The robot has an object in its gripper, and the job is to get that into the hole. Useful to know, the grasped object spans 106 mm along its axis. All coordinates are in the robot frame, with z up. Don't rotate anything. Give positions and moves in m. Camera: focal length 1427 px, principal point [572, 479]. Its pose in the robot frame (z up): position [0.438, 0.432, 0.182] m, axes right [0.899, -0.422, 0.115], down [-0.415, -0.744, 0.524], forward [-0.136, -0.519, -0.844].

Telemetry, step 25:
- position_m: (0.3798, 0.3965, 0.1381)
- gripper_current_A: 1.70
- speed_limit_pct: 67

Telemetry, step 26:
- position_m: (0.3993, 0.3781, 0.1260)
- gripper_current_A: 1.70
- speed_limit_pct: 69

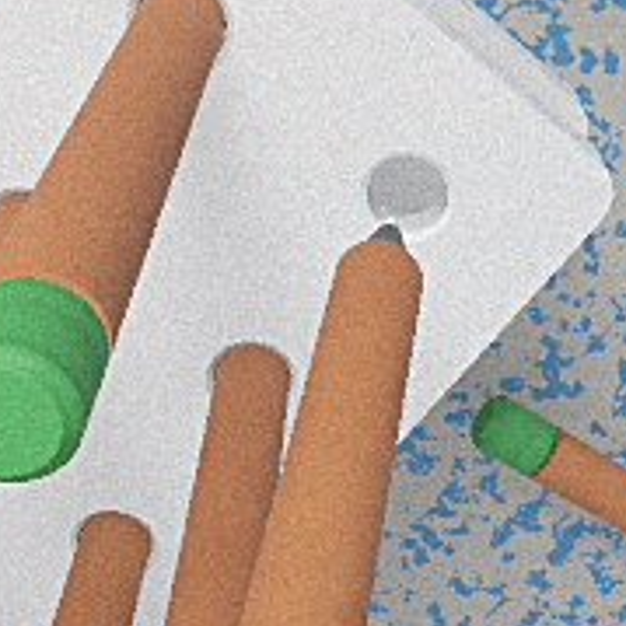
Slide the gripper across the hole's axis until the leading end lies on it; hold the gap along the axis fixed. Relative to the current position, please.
(0.0009, -0.0023, 0.0000)
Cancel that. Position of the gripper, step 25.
(0.3798, 0.3965, 0.1381)
